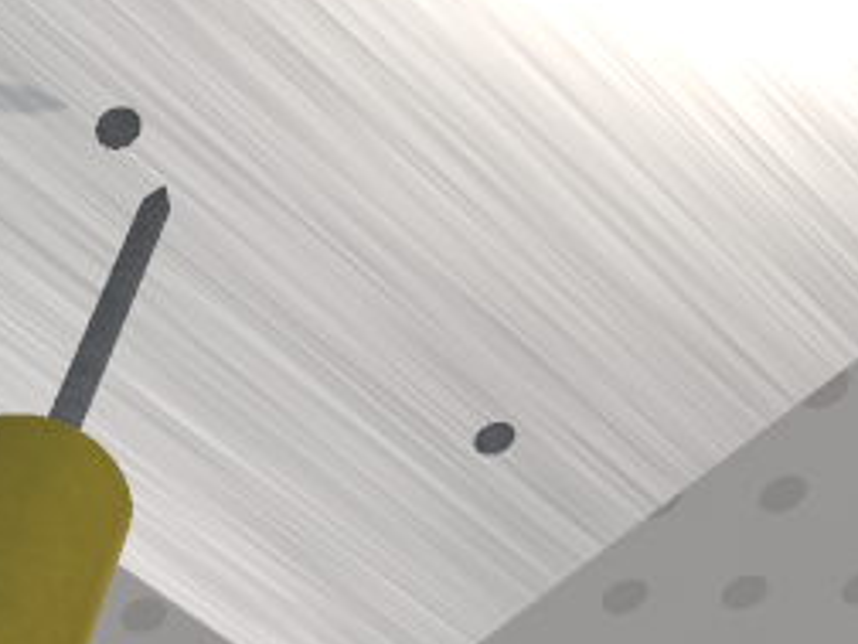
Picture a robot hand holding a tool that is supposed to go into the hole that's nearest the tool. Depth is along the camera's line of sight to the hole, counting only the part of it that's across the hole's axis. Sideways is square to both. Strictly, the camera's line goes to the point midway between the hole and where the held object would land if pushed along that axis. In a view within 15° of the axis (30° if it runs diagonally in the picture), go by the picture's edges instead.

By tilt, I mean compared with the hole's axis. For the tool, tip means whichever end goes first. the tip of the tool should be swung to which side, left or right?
left
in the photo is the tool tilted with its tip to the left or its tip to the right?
right
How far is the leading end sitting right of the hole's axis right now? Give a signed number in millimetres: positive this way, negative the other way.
1
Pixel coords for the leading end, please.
x=164, y=187
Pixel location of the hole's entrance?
x=118, y=128
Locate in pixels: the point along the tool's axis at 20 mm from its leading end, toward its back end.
x=98, y=340
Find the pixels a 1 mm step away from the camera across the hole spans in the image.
12.7
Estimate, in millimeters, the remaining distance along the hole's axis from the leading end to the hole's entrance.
9 mm
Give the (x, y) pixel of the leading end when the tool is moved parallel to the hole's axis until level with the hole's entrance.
x=138, y=126
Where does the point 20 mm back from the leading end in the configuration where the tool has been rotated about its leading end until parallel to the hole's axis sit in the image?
x=229, y=344
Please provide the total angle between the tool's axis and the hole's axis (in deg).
22
